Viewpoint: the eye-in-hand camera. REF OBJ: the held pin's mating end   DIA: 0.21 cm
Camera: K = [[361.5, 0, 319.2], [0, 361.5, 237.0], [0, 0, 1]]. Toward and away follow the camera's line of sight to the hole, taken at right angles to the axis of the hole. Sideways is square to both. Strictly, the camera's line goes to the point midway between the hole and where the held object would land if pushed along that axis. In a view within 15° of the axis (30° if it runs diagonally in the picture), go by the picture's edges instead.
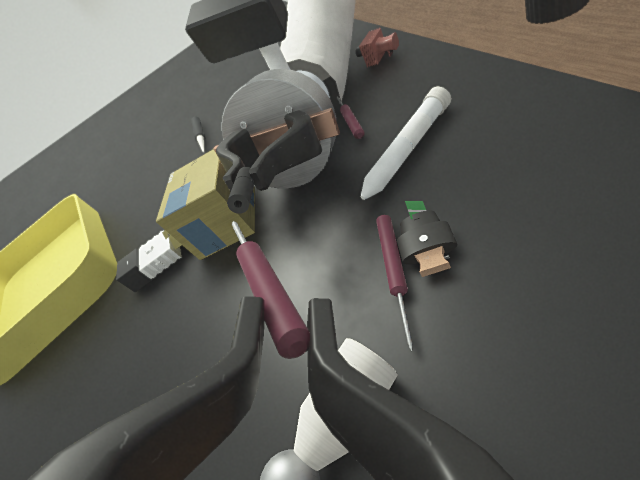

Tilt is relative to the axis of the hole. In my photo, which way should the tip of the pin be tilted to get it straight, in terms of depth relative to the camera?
Toward the camera
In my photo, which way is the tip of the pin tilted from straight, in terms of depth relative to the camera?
Away from the camera
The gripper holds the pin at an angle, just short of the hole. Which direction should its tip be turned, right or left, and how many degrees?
Right, 15.0 degrees
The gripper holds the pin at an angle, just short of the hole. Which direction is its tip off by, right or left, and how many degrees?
Left, 15.0 degrees
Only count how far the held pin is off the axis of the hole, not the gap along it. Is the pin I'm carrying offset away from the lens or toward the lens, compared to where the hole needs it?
It's offset toward the lens.
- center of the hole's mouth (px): (238, 204)
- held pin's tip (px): (233, 221)
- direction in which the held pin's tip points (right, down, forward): [-0.38, -0.38, 0.85]
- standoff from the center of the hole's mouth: 23 mm
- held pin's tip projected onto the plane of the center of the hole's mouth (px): (240, 197)
